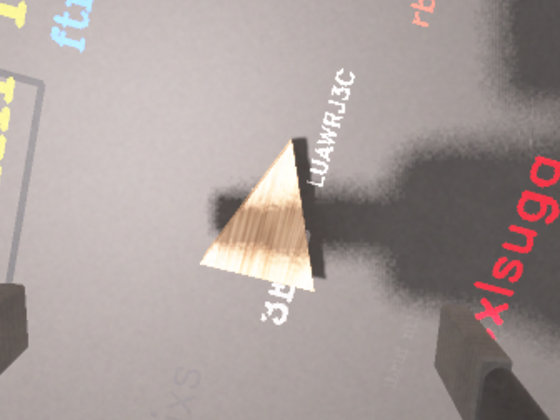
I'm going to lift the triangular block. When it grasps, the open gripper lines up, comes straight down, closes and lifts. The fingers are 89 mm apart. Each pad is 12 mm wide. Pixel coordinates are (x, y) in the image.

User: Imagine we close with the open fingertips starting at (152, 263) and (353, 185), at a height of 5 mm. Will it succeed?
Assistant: Yes
